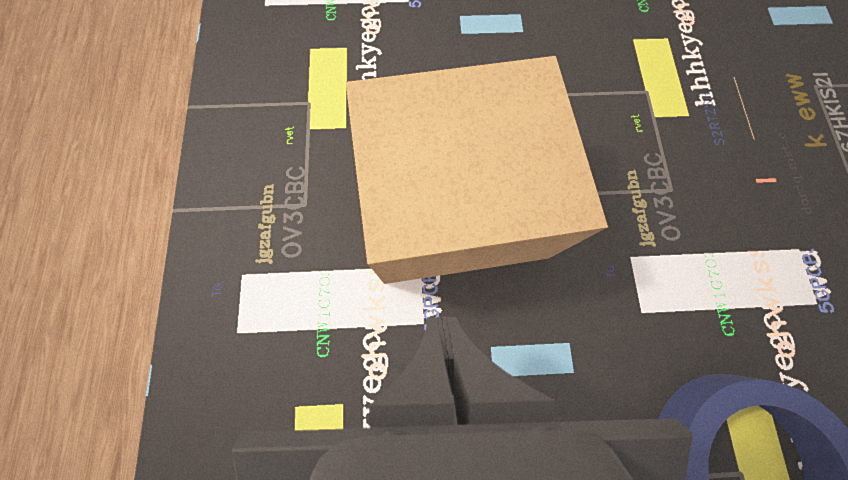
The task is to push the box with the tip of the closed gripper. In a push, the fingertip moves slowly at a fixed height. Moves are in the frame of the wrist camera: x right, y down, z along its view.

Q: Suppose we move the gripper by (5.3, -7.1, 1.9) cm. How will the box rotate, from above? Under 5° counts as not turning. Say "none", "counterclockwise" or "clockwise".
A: counterclockwise

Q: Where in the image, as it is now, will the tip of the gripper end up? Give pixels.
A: (544, 181)

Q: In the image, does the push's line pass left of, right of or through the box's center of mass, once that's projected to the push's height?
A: Right of it

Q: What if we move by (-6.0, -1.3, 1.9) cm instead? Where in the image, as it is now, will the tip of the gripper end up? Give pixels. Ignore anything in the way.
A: (320, 296)
